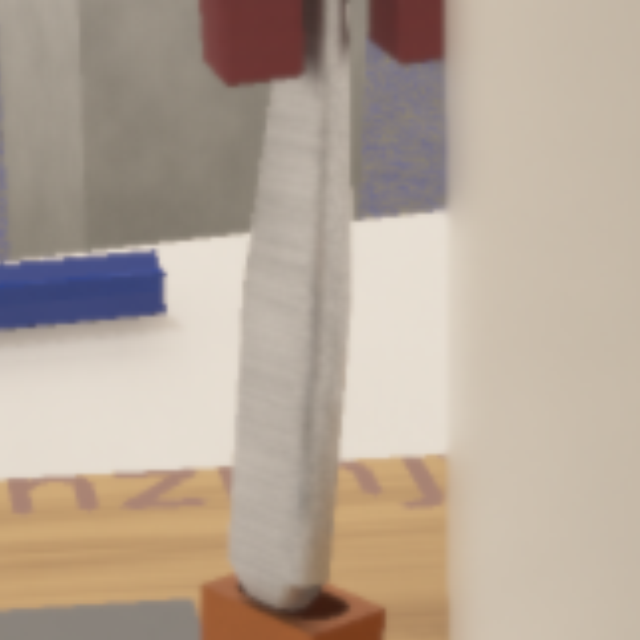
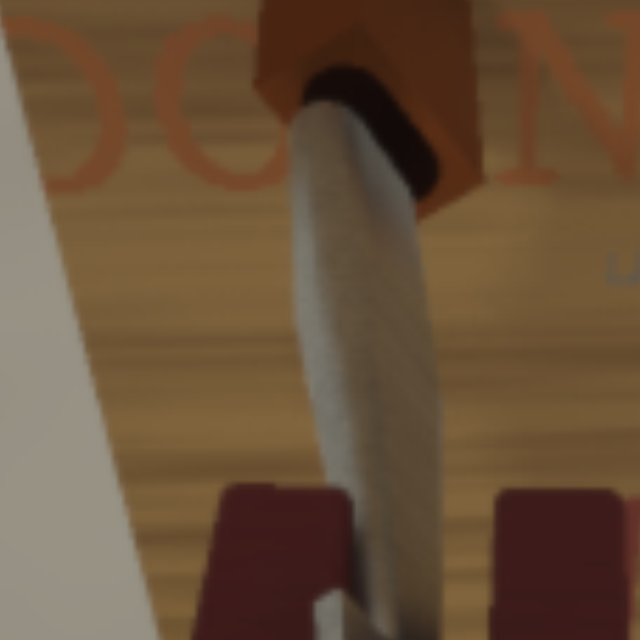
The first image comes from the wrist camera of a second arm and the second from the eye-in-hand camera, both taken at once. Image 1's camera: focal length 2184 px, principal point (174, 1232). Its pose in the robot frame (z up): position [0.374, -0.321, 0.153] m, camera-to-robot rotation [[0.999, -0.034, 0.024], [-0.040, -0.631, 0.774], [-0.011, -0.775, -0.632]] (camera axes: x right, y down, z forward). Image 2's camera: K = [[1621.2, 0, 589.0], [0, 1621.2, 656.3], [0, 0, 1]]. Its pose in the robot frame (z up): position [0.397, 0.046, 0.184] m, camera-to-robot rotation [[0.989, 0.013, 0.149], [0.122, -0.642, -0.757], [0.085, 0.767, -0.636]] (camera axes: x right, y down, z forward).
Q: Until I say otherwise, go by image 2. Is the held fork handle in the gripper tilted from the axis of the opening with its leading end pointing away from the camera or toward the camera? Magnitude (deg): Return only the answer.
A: Away, 5°
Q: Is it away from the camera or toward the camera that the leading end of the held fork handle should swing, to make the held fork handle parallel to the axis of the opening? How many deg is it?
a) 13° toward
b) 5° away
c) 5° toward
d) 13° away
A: c
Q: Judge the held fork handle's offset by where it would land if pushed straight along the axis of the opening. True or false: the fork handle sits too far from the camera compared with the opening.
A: True
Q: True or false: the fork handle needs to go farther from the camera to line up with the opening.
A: False
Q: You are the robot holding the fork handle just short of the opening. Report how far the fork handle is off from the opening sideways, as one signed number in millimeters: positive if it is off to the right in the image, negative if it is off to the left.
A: -2.3 mm
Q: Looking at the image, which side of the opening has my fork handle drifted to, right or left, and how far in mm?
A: Left, 2.3 mm
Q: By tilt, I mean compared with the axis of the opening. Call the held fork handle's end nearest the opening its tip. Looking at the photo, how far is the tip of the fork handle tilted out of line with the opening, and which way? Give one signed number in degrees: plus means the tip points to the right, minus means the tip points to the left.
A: -3°
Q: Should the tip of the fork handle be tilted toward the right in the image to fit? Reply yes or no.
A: yes
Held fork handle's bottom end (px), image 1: (275, 598)
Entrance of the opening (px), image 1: (292, 596)
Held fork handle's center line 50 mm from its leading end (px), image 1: (304, 178)
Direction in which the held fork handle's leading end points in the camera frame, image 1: [-0.04, 0.83, 0.56]
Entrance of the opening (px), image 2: (372, 138)
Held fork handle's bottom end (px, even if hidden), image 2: (349, 153)
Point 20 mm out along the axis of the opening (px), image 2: (372, 258)
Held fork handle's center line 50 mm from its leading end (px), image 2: (380, 457)
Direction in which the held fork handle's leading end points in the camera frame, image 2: [-0.15, -0.70, 0.69]
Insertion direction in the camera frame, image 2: [-0.09, -0.77, 0.64]
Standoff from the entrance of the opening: 0.5 mm
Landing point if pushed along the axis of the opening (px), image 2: (349, 151)
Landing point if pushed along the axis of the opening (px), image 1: (275, 601)
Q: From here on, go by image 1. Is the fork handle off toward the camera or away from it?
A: toward
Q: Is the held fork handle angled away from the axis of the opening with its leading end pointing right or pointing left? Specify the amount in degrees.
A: Left, 3°
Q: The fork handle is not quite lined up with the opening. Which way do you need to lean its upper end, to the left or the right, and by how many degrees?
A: To the left, 3°
